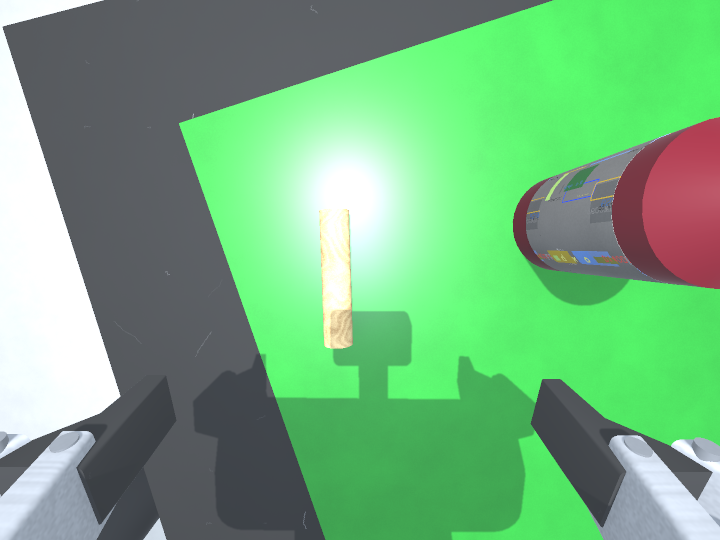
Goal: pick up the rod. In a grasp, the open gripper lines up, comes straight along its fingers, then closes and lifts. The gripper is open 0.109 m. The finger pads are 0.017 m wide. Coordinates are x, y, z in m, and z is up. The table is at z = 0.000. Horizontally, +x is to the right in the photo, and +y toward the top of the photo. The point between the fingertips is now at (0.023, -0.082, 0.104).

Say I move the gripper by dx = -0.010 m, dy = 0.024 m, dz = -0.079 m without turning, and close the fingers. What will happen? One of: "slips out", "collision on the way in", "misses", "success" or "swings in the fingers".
misses
